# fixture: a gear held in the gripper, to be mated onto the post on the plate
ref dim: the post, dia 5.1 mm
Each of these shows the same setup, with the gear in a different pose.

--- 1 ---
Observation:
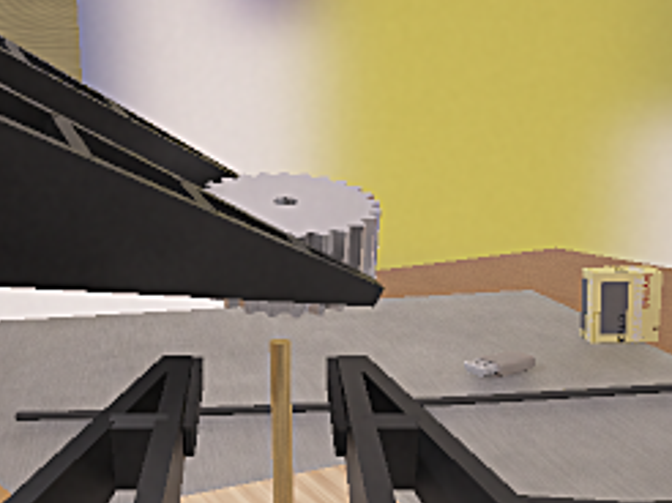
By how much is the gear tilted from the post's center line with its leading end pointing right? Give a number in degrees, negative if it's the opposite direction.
-3

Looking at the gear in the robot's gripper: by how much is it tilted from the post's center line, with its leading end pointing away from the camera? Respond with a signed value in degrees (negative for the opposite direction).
+13
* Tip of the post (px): (279,341)

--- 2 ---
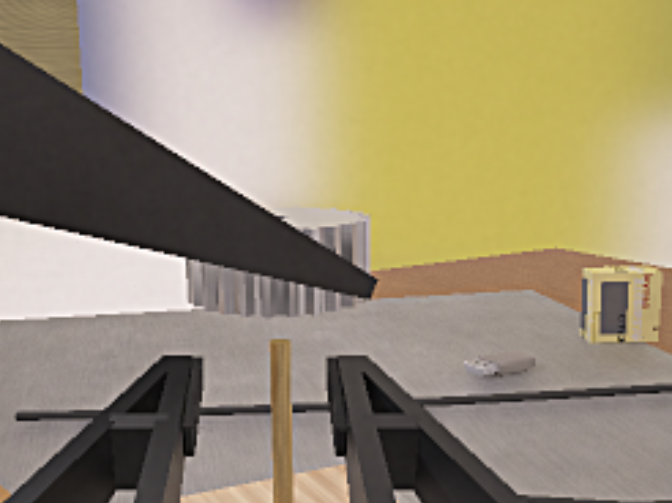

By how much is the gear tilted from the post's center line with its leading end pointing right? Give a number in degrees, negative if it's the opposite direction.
0

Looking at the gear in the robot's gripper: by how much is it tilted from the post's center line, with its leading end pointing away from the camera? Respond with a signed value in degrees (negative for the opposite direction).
0
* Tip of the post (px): (279,341)

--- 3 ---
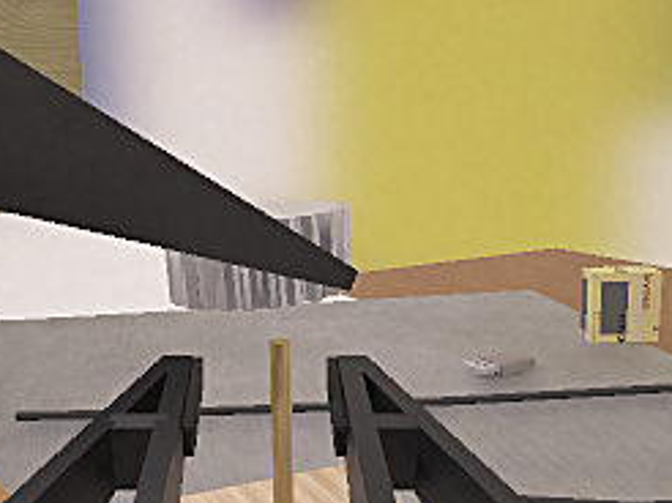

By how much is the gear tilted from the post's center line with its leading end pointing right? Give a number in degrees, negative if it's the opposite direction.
+4

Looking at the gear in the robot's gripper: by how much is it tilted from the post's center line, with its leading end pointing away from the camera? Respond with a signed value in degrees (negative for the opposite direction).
-1
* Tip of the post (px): (279,341)

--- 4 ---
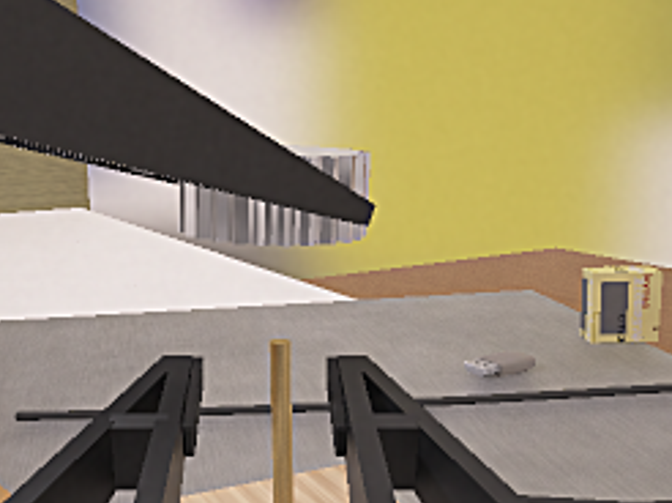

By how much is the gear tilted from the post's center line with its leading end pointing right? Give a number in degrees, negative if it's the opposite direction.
-3

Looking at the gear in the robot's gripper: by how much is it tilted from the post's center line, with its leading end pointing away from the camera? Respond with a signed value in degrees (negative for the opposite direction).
+1
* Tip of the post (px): (279,341)

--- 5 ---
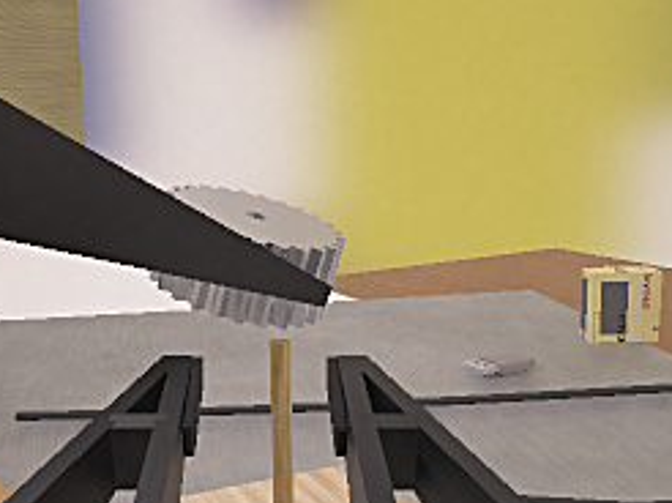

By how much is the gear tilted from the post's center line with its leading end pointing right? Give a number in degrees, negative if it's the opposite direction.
-16

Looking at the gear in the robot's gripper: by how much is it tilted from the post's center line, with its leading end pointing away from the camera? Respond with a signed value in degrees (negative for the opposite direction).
+8
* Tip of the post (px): (279,341)

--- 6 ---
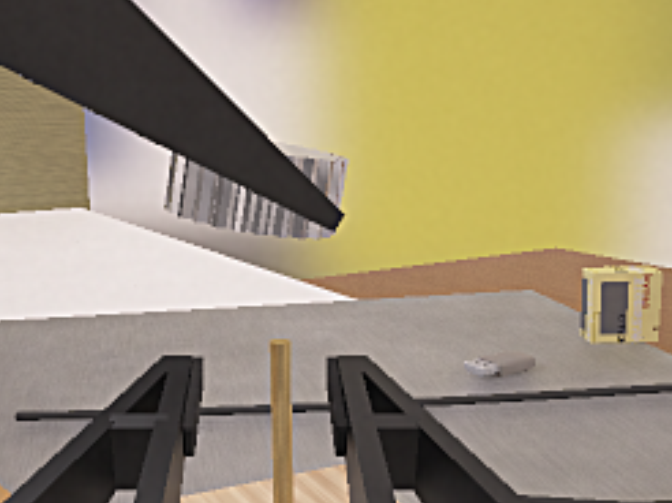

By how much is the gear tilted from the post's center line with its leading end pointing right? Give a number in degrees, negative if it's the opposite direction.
-11

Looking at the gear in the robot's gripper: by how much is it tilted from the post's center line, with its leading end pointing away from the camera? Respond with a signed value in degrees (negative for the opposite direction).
+1
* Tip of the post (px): (279,341)

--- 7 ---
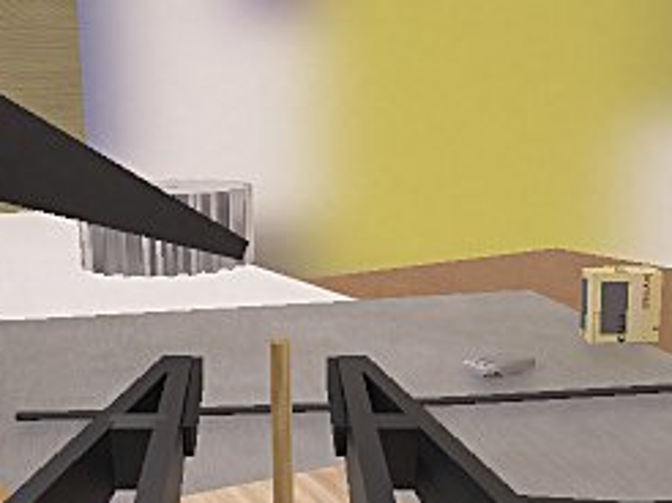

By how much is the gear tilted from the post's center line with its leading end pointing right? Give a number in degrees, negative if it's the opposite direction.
0

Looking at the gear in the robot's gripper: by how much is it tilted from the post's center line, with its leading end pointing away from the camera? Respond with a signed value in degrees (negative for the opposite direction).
0
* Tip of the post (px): (279,341)

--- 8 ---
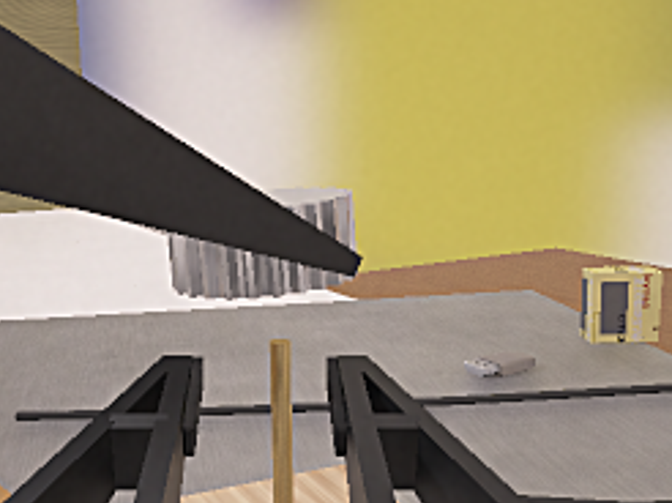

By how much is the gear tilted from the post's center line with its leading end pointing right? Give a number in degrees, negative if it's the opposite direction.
+4

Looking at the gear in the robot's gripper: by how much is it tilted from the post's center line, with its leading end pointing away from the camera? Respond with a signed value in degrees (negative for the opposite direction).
0
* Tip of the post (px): (279,341)
